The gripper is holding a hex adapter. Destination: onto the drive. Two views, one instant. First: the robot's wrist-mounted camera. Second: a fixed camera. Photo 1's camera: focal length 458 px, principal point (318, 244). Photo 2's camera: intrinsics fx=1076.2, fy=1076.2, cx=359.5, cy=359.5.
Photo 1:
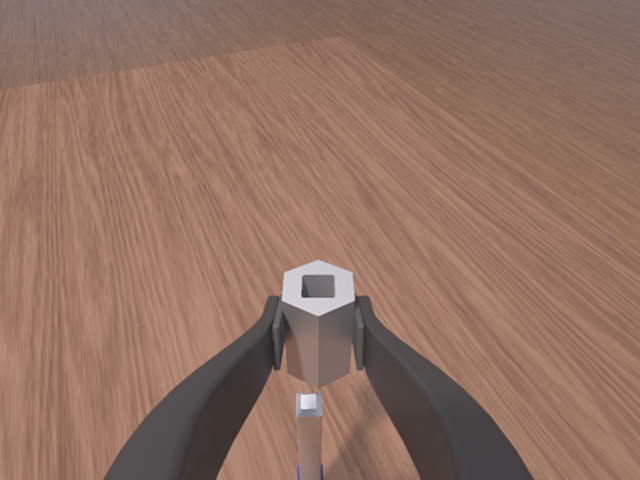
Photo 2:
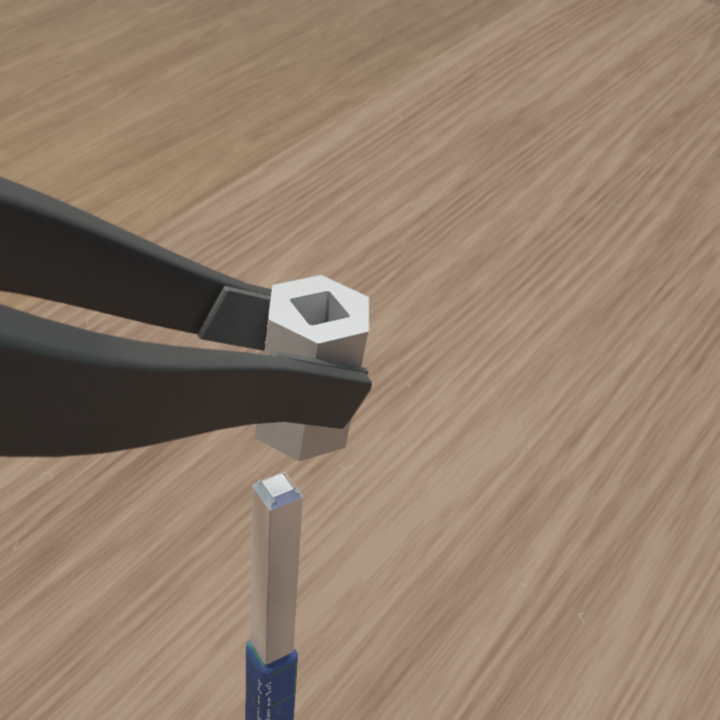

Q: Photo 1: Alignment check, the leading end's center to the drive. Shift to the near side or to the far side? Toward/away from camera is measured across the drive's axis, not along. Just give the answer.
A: Near side
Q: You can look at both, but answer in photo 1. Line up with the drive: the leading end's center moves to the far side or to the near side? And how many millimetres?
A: 3.5 mm to the near side
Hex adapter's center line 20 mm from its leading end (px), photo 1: (318, 318)
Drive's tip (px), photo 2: (277, 485)
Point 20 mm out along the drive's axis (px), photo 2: (279, 428)
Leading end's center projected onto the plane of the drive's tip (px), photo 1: (318, 392)
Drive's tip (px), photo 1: (308, 401)
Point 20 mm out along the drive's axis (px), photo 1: (307, 372)
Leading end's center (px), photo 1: (318, 359)
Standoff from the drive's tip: 22.4 mm
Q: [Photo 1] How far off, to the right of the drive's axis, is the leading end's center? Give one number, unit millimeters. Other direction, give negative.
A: 3.6
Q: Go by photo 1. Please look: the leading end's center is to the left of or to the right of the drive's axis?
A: Right
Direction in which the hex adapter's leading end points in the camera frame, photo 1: [0.00, 0.79, 0.62]
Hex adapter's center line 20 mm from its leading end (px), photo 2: (311, 358)
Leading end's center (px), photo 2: (301, 425)
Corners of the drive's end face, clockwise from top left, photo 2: (256, 480), (284, 469), (299, 490), (271, 502)
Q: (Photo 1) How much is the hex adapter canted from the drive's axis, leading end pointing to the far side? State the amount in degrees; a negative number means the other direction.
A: -5.1
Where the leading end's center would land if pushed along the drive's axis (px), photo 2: (297, 490)
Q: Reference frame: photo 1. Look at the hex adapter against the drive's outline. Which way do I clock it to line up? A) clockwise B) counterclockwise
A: B
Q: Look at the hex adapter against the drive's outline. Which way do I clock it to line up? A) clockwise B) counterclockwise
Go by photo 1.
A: B
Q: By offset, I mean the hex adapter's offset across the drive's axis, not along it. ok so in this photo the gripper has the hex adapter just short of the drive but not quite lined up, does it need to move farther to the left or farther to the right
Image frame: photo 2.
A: farther to the left
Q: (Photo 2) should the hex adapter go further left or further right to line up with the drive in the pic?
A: further left
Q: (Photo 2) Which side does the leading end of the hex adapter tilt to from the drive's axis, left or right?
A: Left
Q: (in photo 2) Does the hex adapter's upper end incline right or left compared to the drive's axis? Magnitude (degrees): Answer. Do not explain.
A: 4.3° right
